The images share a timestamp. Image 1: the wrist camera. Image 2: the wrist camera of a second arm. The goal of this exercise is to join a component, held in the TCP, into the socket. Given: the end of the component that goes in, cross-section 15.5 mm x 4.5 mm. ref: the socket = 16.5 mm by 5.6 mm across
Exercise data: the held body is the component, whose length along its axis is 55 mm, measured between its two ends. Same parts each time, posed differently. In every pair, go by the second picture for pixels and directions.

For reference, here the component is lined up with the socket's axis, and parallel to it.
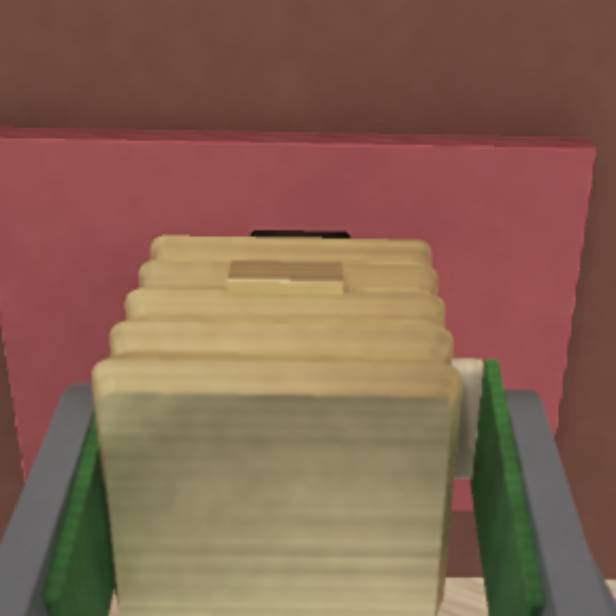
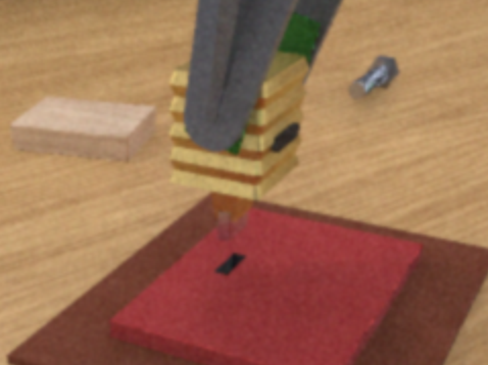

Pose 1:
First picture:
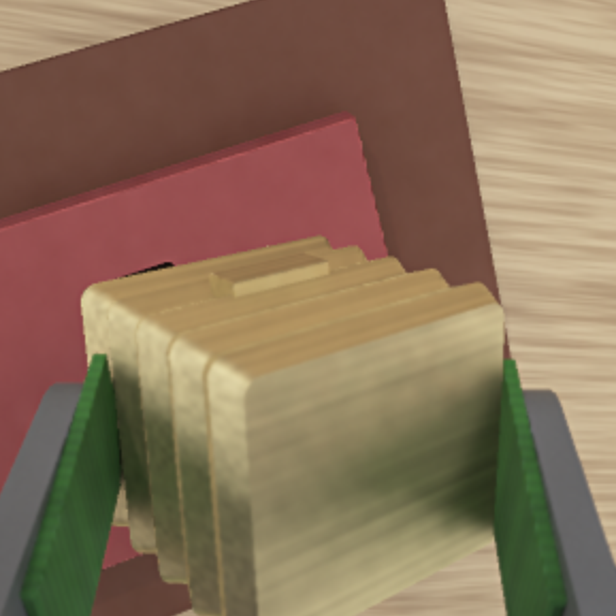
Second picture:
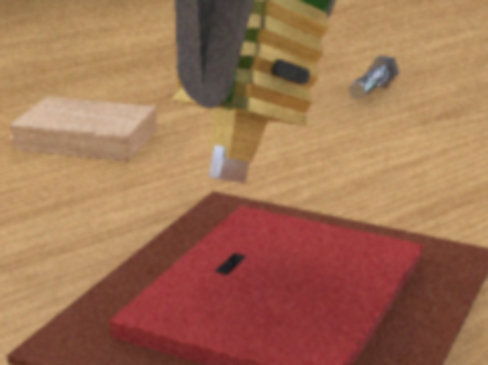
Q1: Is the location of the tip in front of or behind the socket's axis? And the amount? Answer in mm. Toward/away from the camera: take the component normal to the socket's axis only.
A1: 4 mm behind

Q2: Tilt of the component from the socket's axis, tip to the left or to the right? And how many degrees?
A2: 9 degrees left

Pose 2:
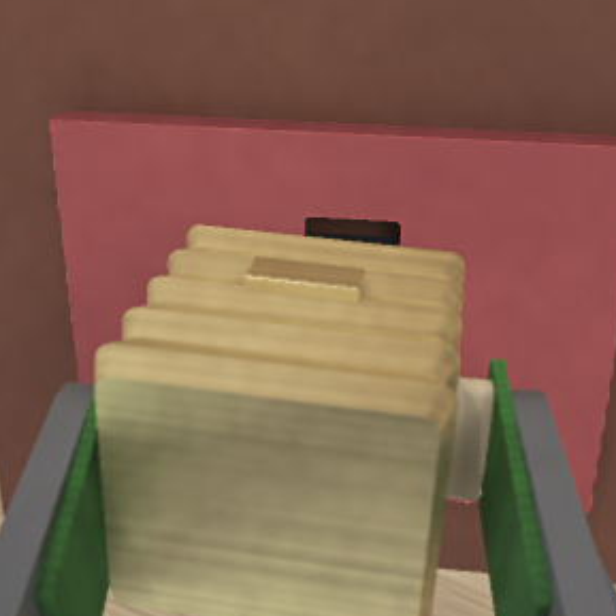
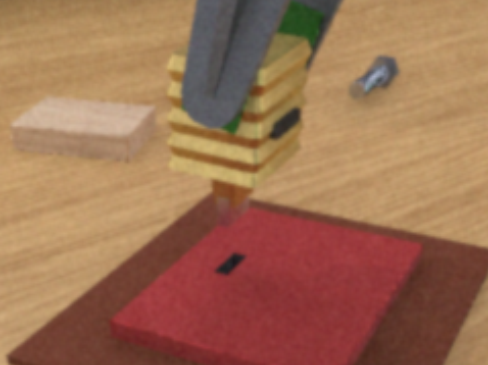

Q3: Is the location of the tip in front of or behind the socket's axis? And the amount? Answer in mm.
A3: 0 mm

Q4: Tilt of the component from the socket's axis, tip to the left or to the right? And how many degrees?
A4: 0 degrees

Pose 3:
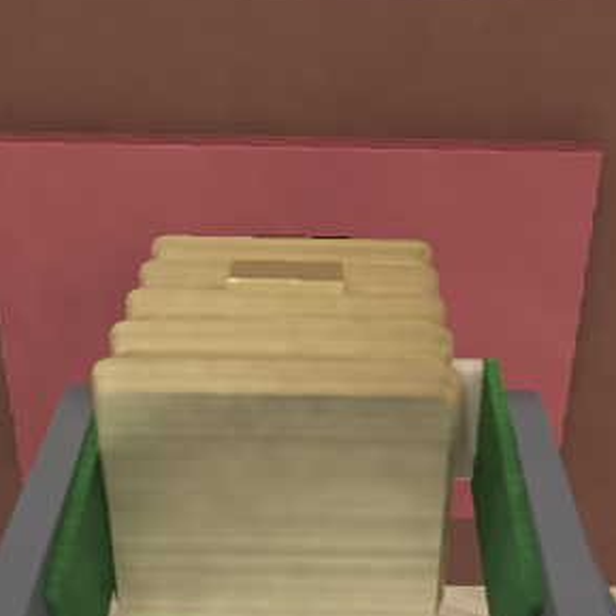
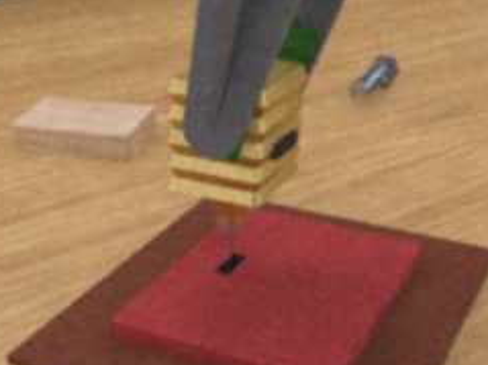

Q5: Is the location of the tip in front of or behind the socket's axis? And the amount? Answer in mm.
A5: 0 mm

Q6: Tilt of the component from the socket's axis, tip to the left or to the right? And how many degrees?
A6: 0 degrees

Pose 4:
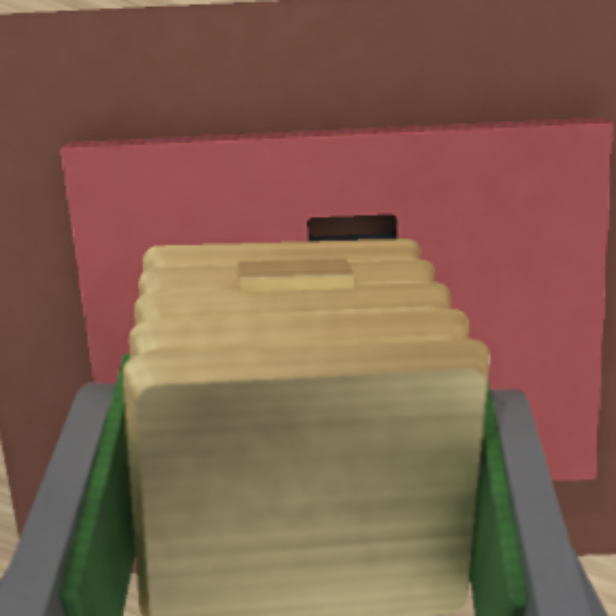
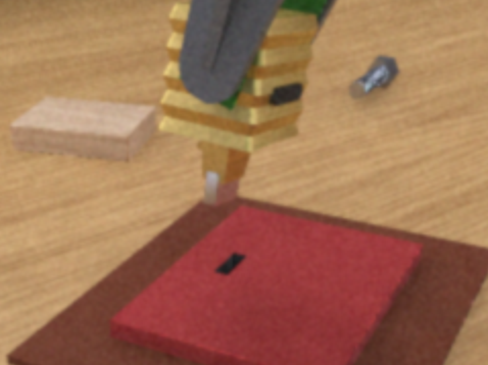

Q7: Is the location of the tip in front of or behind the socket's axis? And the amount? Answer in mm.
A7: 12 mm in front

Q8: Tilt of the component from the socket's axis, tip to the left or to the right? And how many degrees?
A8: 6 degrees left
